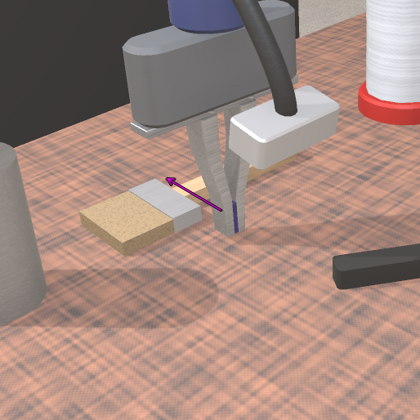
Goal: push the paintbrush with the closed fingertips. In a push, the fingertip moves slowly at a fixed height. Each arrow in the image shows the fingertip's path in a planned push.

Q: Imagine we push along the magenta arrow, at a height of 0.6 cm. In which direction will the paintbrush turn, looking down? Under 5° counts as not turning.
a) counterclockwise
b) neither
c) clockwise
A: a
